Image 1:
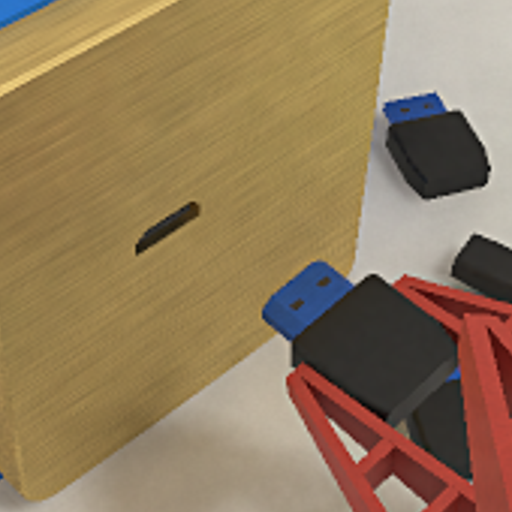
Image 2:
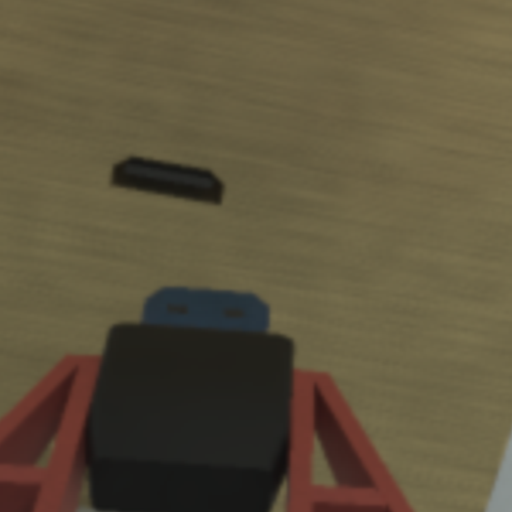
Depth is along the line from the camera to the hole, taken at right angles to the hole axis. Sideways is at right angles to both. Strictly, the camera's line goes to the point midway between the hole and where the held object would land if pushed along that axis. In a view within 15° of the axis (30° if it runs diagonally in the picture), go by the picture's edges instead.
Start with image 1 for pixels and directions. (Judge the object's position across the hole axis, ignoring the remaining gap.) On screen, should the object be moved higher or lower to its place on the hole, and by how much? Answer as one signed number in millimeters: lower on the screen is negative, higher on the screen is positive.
-5 mm

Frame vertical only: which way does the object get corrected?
Toward the bottom

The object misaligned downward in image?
No

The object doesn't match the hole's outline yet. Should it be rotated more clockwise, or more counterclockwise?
It should be rotated more clockwise.

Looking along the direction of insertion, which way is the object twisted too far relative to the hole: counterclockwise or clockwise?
counterclockwise

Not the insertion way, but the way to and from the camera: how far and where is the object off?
5 mm too far from the camera
